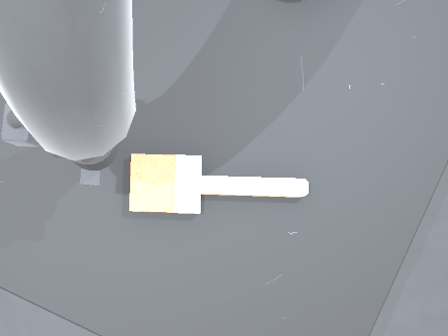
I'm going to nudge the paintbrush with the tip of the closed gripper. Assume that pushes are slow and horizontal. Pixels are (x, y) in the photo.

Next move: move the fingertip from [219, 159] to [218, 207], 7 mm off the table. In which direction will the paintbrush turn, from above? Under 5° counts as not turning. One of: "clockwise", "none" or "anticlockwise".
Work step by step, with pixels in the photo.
In the photo, it goes mostly down.
The center of mass is at [197, 184].
The push's line passes right of the center of mass.
Pushing down, right of the center of mass, turns it clockwise.
Answer: clockwise
